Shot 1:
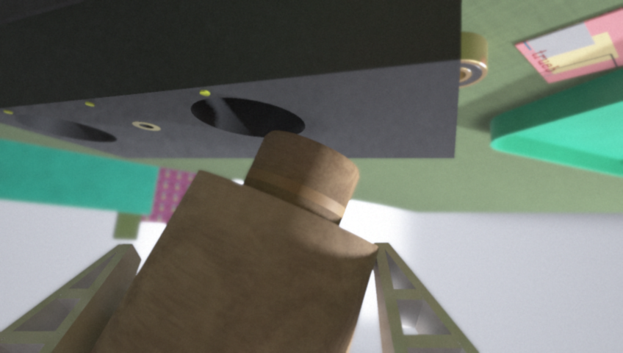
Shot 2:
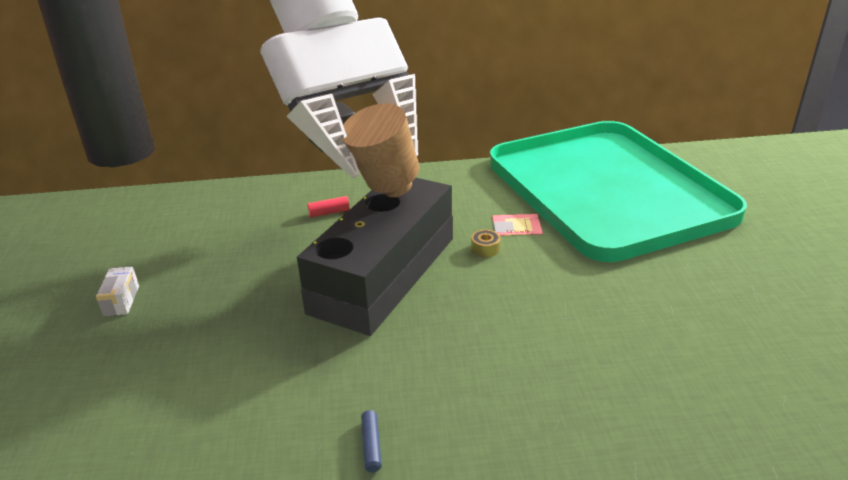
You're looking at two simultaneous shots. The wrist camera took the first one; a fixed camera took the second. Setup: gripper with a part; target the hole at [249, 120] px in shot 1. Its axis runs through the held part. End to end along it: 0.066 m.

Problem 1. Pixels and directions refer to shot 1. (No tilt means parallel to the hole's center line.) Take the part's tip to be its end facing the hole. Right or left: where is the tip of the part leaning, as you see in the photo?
right
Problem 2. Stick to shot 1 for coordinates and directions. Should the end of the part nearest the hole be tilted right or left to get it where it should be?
left
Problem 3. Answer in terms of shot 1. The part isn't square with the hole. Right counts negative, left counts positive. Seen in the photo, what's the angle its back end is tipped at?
17°
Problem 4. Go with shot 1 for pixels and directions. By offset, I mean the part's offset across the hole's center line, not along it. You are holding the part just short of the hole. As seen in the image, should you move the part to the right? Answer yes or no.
No
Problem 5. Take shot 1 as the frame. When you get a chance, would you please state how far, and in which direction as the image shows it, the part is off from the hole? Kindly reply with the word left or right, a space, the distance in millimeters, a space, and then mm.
right 16.9 mm
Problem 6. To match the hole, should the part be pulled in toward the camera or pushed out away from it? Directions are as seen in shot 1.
Pushed out
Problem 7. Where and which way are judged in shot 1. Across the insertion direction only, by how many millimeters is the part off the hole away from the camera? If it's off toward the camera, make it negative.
-3.0 mm
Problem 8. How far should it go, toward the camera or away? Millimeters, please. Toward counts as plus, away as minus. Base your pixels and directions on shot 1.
-3.0 mm
